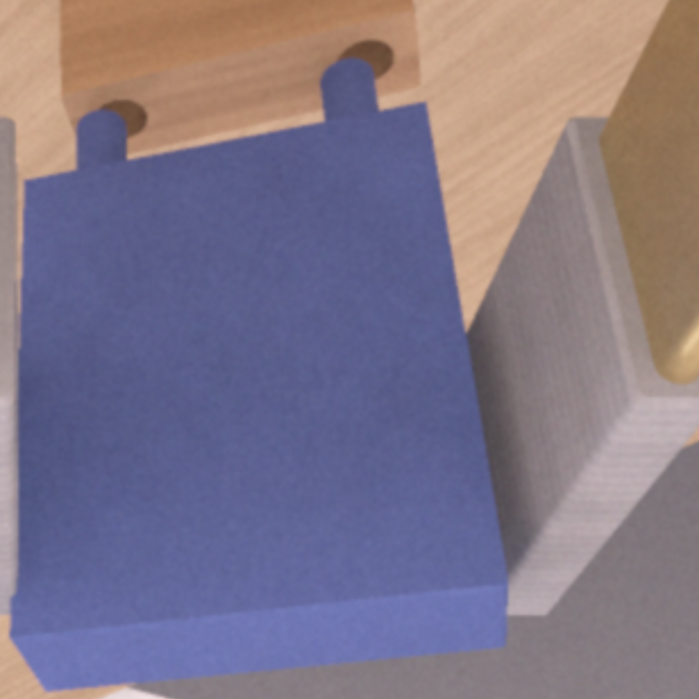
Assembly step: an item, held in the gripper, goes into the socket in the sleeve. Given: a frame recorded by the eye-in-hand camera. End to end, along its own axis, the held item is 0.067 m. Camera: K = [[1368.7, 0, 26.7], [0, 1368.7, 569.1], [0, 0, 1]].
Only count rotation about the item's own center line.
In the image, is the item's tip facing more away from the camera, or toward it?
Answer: away

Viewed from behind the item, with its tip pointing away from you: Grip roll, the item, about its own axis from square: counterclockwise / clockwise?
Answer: counterclockwise
